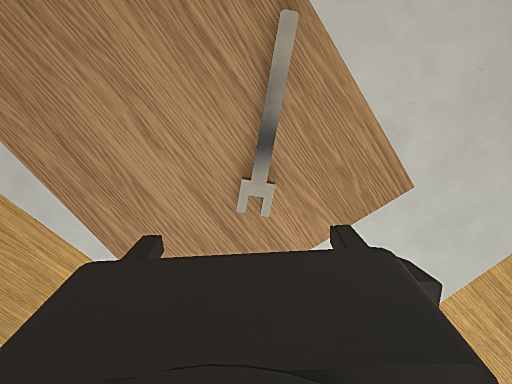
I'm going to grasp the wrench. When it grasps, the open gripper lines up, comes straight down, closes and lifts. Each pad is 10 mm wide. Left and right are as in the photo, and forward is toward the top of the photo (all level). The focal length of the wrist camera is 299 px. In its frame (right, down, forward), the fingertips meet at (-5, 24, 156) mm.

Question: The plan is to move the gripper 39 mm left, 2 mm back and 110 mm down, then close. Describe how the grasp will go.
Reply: A finger hits the wrench on the way in.

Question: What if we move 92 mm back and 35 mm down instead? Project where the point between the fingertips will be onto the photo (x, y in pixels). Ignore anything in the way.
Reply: (248, 326)

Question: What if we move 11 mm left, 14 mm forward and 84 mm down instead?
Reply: (234, 169)

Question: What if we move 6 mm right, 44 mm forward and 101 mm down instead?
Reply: (256, 127)

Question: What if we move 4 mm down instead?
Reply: (246, 234)

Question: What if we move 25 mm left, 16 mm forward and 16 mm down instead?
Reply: (201, 199)

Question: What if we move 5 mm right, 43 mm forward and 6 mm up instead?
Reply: (254, 161)

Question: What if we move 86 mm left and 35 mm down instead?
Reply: (111, 211)
